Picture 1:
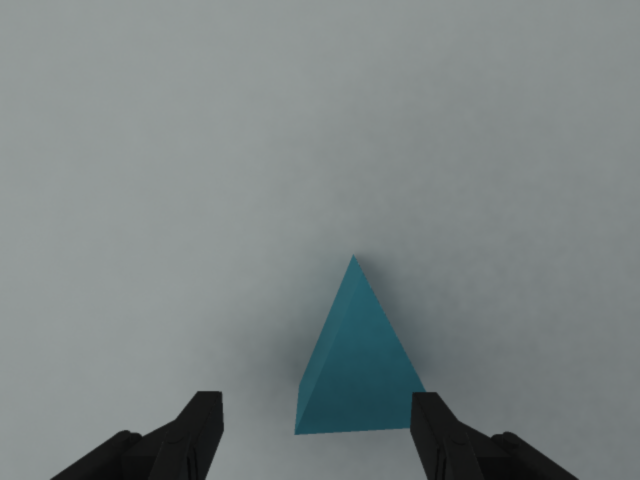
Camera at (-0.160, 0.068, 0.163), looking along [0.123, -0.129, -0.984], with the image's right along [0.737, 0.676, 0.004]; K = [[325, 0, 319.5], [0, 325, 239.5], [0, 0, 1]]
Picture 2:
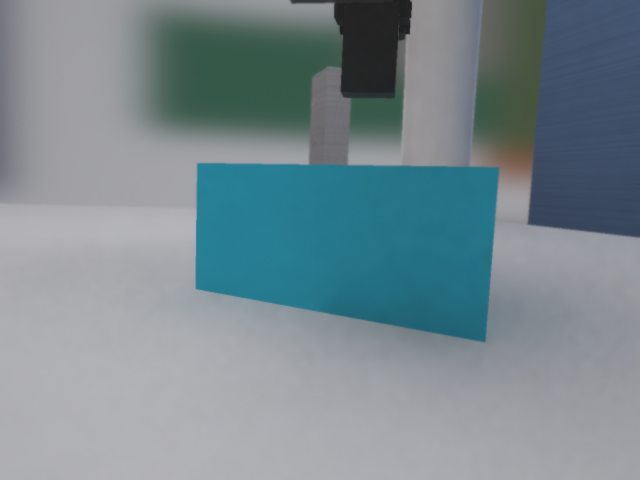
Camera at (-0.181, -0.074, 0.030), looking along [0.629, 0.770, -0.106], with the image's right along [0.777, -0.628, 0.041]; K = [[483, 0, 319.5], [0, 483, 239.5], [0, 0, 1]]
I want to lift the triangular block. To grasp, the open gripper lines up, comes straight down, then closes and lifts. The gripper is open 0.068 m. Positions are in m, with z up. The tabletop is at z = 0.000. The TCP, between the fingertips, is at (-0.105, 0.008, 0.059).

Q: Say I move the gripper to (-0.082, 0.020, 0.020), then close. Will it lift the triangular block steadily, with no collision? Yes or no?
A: Yes
